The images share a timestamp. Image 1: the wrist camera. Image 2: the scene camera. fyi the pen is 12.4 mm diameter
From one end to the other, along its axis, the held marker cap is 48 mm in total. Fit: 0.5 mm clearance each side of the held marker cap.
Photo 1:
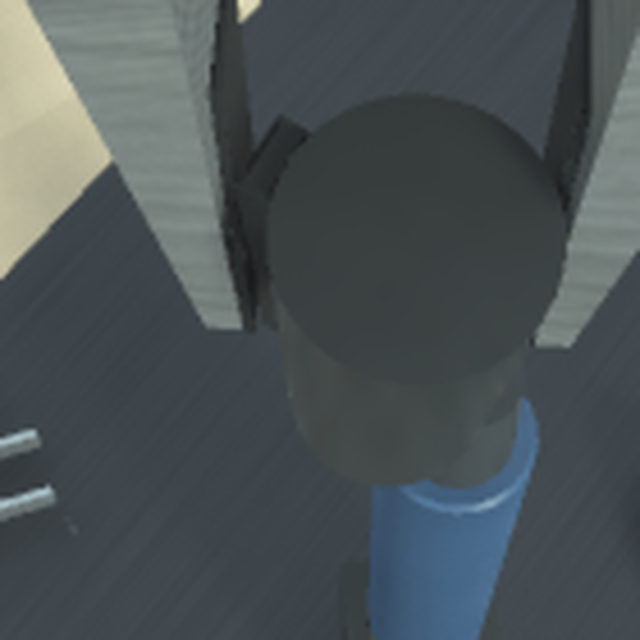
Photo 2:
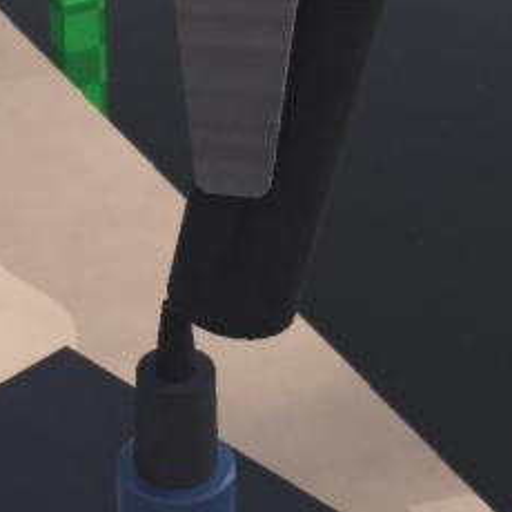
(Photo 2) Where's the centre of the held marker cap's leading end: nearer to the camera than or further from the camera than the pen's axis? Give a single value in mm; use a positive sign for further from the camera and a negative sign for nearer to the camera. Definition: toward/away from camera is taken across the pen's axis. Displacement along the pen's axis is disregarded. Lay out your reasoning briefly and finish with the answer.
Photo 2: lower end at [230, 300], pen at [175, 303]
Photo 1: lower end at [389, 386], pen at [475, 329]
Let g be the gap along the axis, d the offset away from photo 2's camera, and s the offset to the right in photo 2
s ≈ 7.3 mm
In photo 2 it looks 0.4 mm out along the axis: 0.82 g + 0.57 d - 0.01 s = 0.4
In photo 1 it looks -6.3 mm across the axis (right is positive): 0.96 d + 0.29 s = -6.3
Solving: g = 6.7 mm, d = -8.8 mm
Answer: -8.8
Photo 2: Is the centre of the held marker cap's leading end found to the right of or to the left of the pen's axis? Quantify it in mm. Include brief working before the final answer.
Lower end at [230, 300], pen at [175, 303]
Gap along the axis ≈ 6.7 mm
Pushed straight on, it lands at [230, 342]
Its miss has a component of 54.7 px to the right
Scale that way ≈ 7.45 px/mm
Offset = 54.7 / 7.45 = 7.3 mm
Answer: 7.3 mm right
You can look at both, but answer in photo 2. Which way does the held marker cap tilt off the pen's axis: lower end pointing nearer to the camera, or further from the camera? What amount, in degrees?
1° further
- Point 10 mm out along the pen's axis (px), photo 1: [483, 283]
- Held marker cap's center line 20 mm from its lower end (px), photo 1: [398, 338]
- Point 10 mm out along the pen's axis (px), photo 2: [175, 241]
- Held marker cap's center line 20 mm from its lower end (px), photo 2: [264, 170]
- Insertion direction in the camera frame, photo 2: [0.01, 0.87, 0.49]
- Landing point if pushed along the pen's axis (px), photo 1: [387, 414]
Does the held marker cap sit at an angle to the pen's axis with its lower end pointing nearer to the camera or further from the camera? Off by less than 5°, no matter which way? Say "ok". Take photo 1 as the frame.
Further
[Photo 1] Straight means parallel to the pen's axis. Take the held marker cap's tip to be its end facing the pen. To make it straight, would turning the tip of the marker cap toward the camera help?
Yes
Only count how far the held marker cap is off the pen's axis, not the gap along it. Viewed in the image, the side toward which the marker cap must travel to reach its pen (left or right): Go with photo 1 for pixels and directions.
Right
